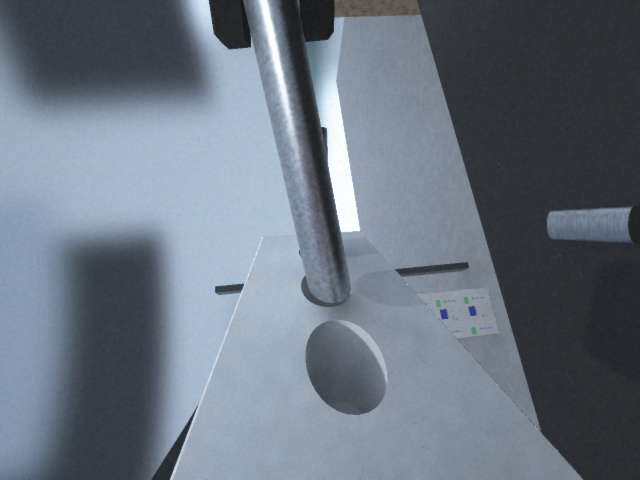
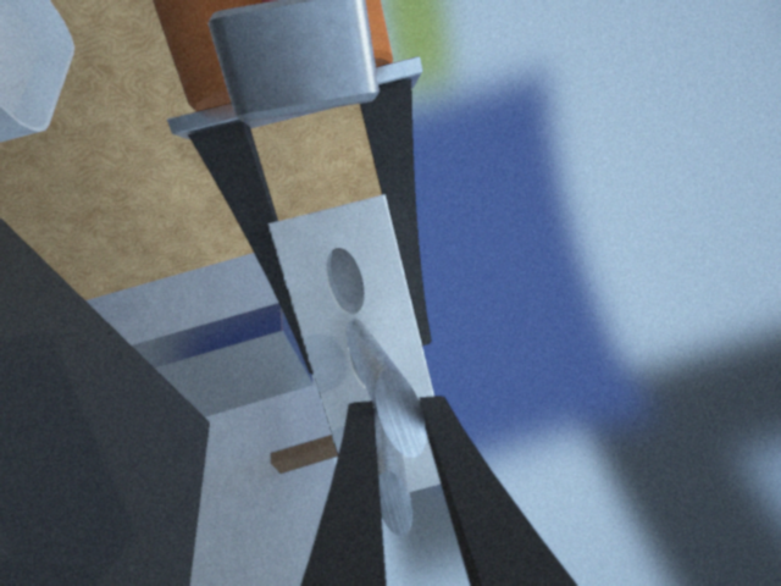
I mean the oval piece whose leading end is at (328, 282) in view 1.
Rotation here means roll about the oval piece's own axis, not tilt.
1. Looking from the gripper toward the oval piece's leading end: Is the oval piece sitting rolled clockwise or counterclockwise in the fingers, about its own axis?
Counterclockwise
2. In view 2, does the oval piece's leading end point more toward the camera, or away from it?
Away
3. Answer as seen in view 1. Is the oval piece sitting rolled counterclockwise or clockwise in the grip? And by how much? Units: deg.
16.3° counterclockwise
